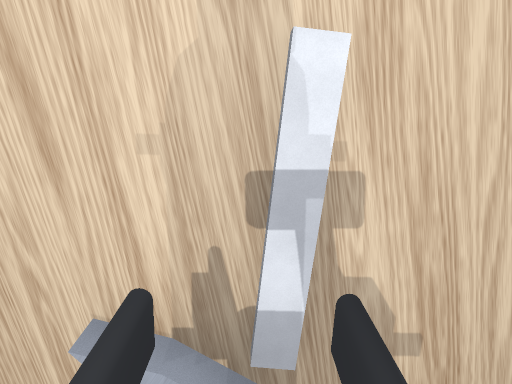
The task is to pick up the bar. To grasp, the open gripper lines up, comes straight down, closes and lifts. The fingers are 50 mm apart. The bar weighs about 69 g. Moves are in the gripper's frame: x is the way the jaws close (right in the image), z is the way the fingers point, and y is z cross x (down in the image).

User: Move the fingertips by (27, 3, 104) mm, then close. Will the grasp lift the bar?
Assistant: Yes.

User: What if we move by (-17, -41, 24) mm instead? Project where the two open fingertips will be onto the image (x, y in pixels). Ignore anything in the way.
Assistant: (115, 161) and (273, 166)

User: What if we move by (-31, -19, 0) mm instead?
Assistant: (31, 256) and (222, 262)
